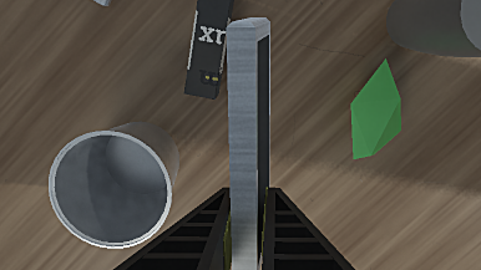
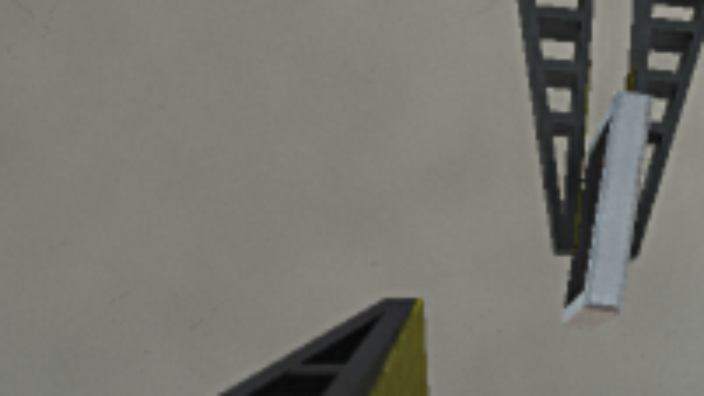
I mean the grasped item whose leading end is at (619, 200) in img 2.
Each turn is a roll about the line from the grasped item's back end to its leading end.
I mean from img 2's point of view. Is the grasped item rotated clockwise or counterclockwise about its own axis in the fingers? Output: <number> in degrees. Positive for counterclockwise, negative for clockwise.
-4.3
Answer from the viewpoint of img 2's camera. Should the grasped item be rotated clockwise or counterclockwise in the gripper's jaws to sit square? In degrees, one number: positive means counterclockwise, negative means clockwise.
4.3
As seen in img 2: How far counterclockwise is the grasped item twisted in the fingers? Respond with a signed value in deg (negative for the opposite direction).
-4.3
